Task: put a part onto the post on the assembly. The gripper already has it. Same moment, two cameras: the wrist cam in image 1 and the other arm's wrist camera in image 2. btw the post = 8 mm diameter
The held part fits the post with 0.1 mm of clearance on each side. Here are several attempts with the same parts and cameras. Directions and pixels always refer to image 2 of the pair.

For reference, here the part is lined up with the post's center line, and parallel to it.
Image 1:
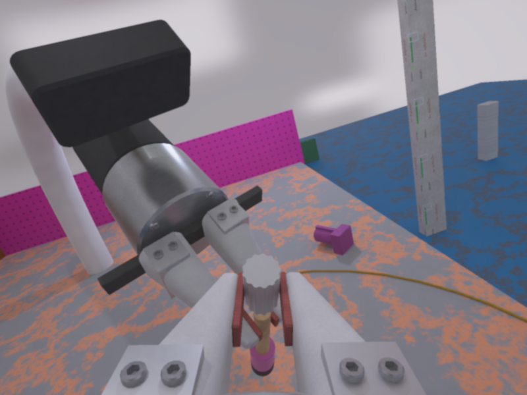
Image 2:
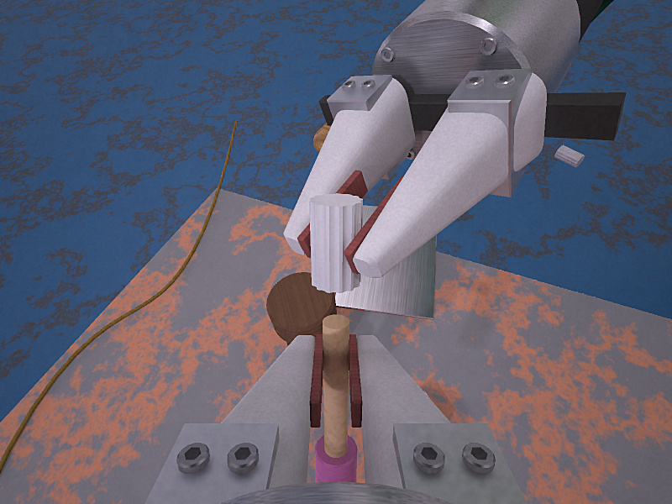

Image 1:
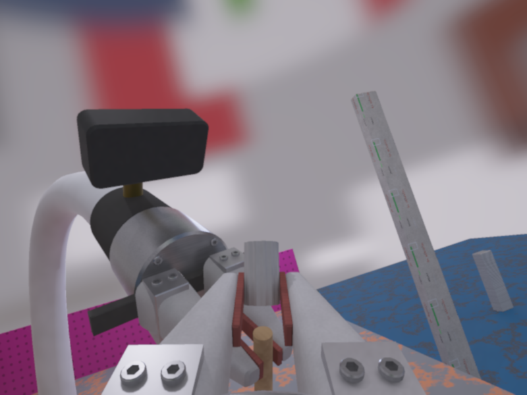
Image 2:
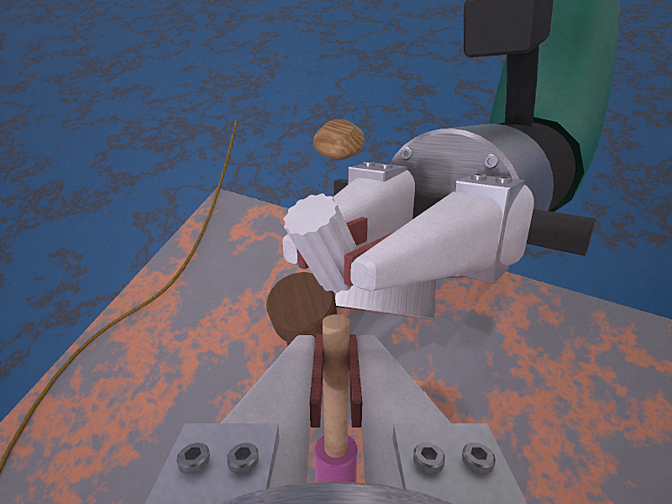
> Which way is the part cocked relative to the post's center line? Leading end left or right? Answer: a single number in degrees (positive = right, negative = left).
19
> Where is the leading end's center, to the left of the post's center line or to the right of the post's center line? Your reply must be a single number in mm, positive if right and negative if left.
1
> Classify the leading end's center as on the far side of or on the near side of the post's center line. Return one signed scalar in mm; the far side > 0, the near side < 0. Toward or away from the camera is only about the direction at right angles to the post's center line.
2
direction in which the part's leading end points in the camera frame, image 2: [0.33, 0.64, 0.70]

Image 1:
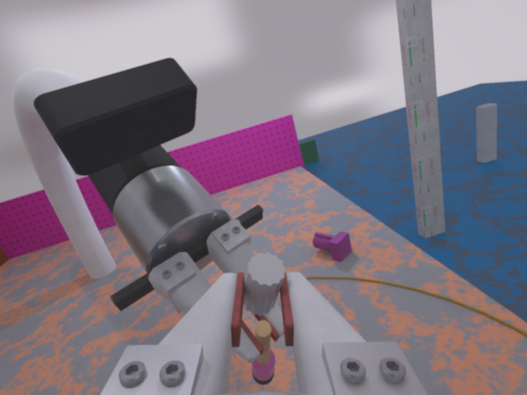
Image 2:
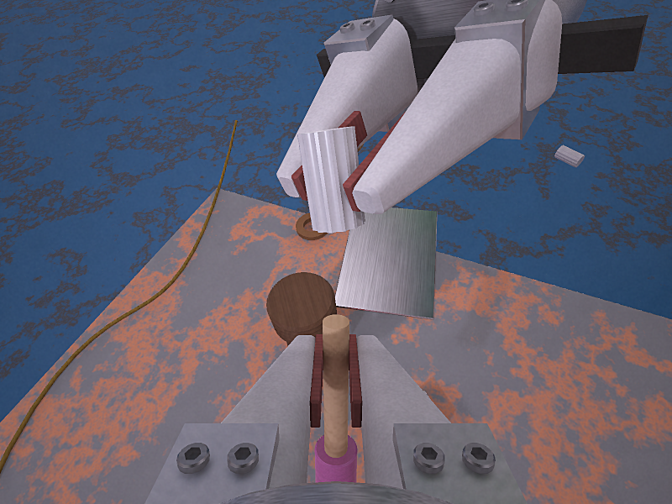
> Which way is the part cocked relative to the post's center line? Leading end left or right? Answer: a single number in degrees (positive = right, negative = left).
8
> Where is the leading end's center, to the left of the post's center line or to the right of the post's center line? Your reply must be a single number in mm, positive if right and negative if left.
1
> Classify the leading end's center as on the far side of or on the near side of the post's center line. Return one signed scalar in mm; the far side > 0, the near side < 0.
-2
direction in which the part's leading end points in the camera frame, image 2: [0.13, 0.94, 0.33]
